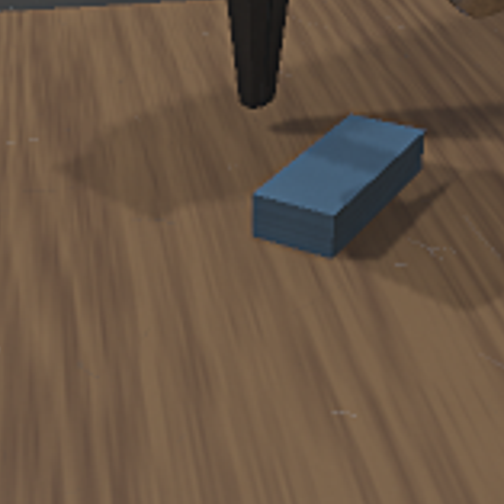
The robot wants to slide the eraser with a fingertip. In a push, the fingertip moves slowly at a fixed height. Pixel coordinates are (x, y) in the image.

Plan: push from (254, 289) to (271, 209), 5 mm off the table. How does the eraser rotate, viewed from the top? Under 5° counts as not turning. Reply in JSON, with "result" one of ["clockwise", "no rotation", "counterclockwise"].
{"result": "clockwise"}
